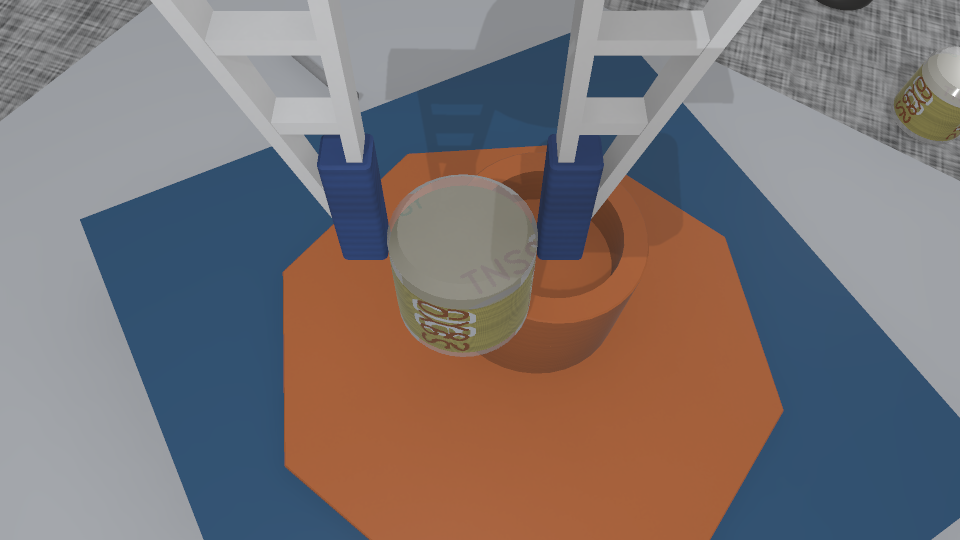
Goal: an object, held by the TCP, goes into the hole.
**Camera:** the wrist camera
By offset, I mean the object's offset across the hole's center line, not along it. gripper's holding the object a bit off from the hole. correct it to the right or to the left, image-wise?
to the right
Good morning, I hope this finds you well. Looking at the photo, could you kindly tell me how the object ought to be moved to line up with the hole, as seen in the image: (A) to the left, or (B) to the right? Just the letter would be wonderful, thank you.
B
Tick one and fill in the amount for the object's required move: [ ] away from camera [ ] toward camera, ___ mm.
Away from camera, 27 mm
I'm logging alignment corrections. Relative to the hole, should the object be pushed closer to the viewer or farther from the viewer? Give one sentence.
It should be pushed farther from the viewer.
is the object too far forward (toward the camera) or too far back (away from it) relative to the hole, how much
too far forward, 27 mm
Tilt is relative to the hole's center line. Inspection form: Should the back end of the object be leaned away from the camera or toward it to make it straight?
The back end should be leaned 2° toward the camera.
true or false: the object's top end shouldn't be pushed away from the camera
true
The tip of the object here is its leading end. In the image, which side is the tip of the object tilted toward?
Right
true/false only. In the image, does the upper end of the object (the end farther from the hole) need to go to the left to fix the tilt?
false
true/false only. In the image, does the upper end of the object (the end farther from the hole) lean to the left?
true
